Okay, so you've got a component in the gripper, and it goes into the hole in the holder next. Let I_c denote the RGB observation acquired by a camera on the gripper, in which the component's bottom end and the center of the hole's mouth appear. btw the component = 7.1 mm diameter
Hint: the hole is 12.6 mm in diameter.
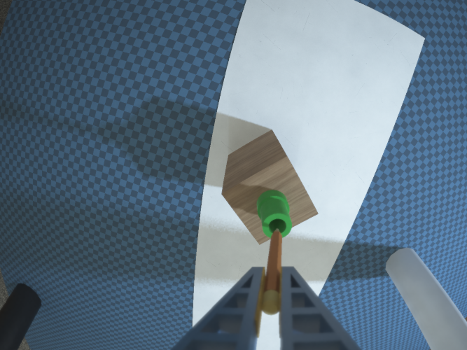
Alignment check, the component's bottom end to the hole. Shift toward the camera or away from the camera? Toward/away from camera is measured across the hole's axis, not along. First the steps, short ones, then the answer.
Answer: Leading end at [277, 228], hole at [277, 226]
Gap along the axis ≈ 0.2 mm
Pushed straight in, it lands at [277, 228]
Its miss has a component of 2.0 px away from the camera
Scale that way ≈ 1.22 px/mm
Offset = 2.0 / 1.22 = 1.6 mm
Answer: toward

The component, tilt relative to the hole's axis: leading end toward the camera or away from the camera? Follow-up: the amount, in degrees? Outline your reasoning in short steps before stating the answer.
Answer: If it were straight, the component would be seen about 33° from end-on
It's seen about 19° from end-on
Its back end leans 33 - 19 = 14° toward the camera, so its leading end points away from the camera
Answer: away, 14°

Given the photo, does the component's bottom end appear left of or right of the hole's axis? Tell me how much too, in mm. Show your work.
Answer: Leading end at [277, 228], hole at [277, 226]
Gap along the axis ≈ 0.2 mm
Pushed straight in, it lands at [277, 228]
Its miss has a component of 0.5 px left
Scale that way ≈ 1.45 px/mm
Offset = 0.5 / 1.45 = 0.3 mm
Answer: left, 0.3 mm

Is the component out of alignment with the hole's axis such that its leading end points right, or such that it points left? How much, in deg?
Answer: right, 6°

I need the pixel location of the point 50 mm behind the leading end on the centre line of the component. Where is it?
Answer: [274, 260]

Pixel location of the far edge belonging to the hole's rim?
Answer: [279, 234]

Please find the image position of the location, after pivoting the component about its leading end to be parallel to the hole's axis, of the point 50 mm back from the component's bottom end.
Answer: [288, 278]
